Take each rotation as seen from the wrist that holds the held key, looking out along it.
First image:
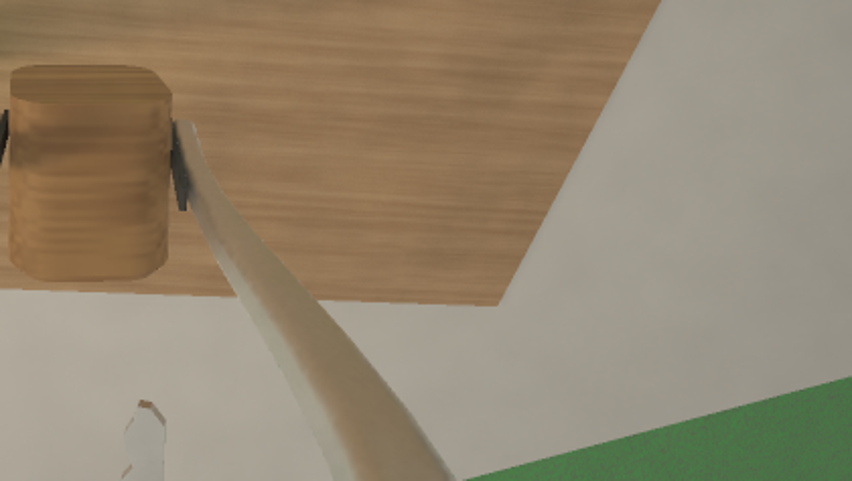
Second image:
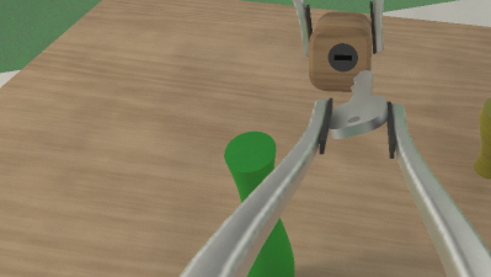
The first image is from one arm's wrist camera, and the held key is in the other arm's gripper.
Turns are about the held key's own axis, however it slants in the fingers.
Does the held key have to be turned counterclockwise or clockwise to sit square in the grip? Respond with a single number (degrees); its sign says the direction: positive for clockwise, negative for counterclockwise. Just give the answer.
+20

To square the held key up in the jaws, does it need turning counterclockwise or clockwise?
Clockwise
